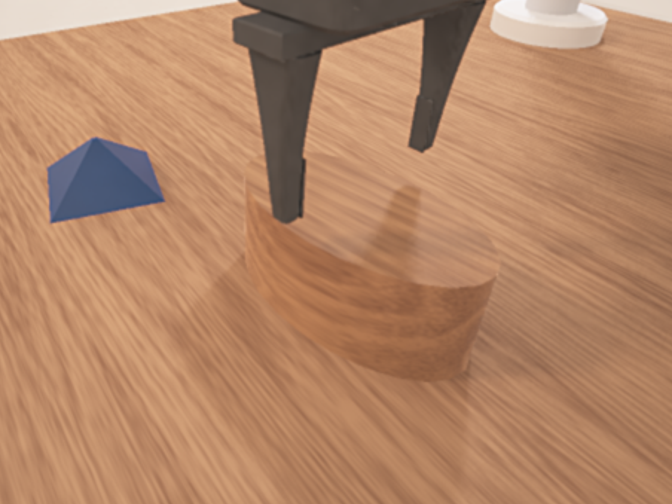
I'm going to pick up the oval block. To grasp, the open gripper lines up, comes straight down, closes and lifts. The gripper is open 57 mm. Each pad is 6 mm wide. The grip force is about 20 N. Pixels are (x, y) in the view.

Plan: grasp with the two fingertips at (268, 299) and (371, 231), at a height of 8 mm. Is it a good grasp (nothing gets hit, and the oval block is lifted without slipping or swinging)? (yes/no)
yes
